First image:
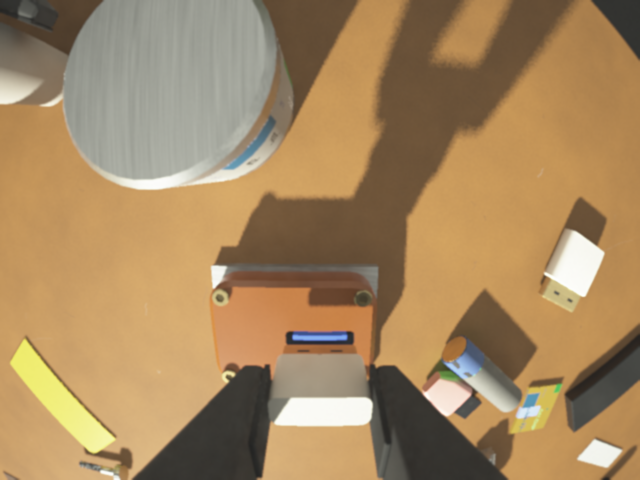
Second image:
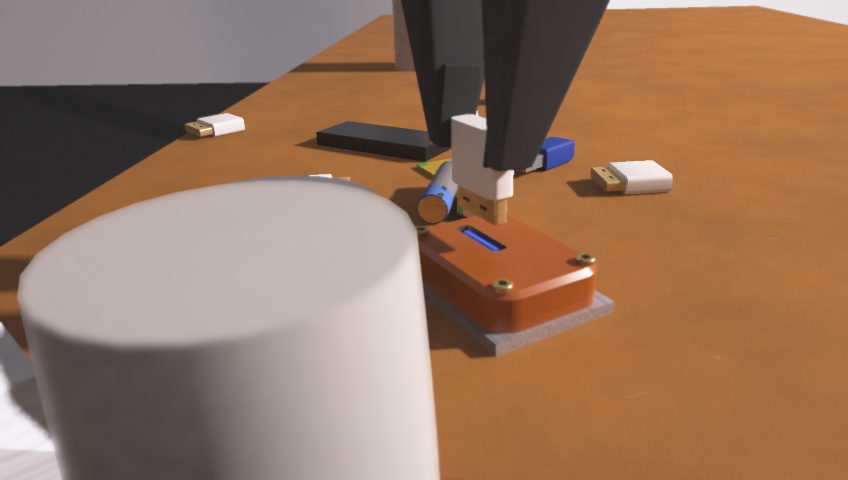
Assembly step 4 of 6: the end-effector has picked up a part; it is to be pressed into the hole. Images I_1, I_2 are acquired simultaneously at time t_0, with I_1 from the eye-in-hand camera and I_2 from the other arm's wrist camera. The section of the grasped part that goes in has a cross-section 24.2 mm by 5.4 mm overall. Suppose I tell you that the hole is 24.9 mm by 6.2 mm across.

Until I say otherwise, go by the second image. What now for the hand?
It's lined up and straight, so slide it straight in.
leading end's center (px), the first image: [319, 351]
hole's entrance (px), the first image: [319, 338]
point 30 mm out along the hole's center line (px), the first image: [319, 387]
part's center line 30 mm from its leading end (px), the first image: [320, 407]
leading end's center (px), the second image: [481, 213]
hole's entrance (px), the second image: [480, 237]
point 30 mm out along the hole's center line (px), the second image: [481, 156]
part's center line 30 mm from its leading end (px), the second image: [481, 129]
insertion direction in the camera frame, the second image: [0.03, 0.91, 0.41]
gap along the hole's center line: 9.2 mm
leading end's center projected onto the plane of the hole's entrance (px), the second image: [481, 237]
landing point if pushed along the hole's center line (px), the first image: [319, 339]
